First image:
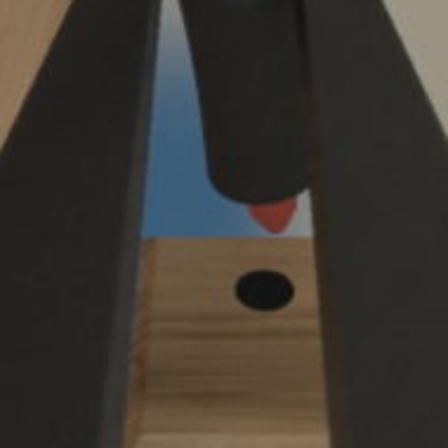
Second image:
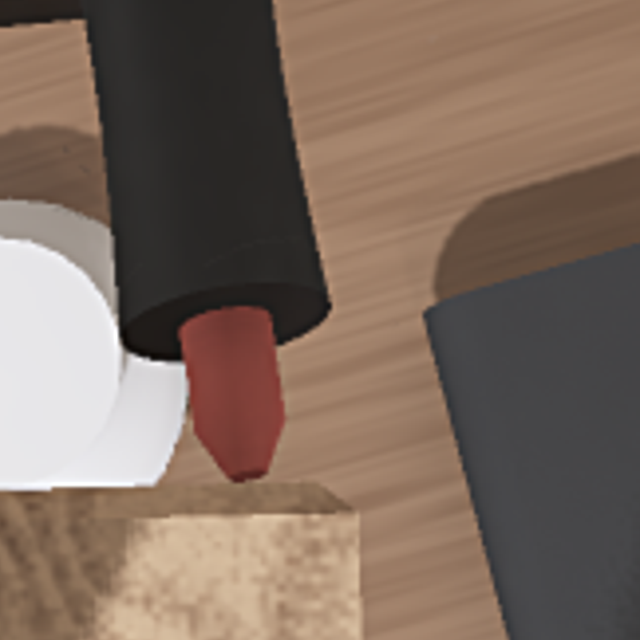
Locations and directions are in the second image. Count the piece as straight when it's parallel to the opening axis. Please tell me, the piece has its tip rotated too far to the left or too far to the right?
Too far to the right.
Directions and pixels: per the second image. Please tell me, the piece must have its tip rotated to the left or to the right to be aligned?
To the left.
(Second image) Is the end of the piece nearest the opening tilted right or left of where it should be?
right
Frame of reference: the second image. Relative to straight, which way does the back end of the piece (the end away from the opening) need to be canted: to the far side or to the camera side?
Camera side
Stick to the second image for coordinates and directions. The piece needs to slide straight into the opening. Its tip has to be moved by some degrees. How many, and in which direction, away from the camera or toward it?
9 degrees, away from the camera.
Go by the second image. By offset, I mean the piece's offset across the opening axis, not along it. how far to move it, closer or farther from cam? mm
farther, 0.9 mm
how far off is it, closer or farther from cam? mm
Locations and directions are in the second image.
closer, 0.9 mm
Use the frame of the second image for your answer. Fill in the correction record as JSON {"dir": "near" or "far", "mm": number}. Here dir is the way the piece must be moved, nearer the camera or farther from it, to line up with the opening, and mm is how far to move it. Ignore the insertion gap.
{"dir": "far", "mm": 0.9}
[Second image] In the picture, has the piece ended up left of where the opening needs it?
No
